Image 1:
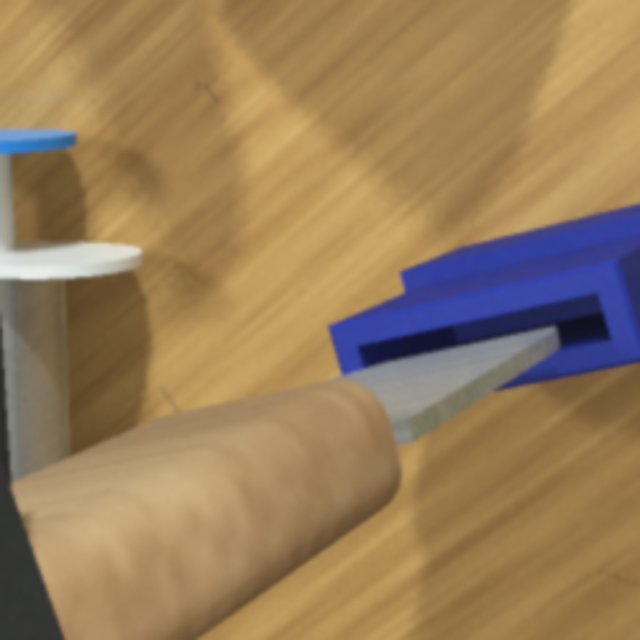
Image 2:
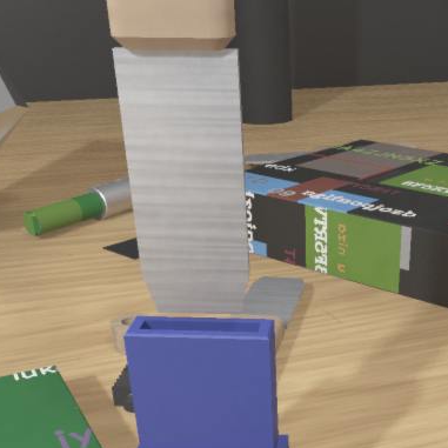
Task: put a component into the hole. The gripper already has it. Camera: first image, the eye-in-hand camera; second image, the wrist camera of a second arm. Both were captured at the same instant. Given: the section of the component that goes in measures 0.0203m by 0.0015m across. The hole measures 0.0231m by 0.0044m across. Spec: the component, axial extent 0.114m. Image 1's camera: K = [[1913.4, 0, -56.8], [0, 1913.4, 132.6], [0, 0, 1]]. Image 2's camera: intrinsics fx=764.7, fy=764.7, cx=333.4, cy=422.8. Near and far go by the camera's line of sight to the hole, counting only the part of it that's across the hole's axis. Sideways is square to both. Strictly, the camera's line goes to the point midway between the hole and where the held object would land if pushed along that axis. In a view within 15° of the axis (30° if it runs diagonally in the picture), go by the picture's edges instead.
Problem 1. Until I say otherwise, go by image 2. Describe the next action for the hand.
It's lined up and straight, so slide it straight in.
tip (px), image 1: (470, 348)
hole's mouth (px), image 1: (479, 343)
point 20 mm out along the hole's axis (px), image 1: (409, 382)
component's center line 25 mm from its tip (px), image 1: (376, 400)
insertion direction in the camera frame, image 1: [0.53, -0.07, 0.85]
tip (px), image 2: (199, 312)
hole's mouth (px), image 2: (200, 326)
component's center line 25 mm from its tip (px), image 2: (187, 181)
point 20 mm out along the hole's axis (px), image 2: (191, 225)
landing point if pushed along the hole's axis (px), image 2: (200, 326)
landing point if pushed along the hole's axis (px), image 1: (479, 343)
